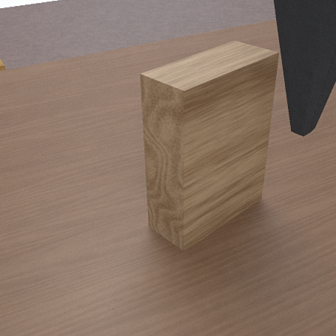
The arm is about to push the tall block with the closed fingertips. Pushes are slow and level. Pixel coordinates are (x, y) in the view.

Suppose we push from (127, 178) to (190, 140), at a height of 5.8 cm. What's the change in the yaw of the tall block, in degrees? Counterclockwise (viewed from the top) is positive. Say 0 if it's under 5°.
0
